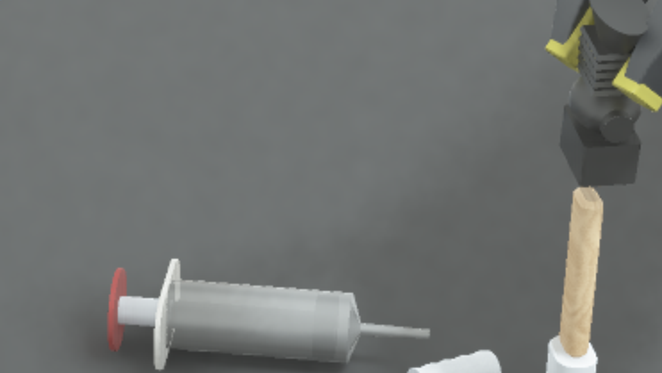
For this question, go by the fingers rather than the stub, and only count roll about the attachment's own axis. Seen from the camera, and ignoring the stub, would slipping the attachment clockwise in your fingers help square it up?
No

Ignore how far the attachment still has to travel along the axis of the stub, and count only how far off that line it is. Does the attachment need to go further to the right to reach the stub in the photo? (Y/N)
N

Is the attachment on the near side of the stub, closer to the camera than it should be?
No

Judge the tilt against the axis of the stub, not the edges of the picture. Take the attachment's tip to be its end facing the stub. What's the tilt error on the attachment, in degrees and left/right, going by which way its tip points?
2° left

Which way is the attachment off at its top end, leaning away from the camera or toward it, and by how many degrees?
Toward the camera, 6°
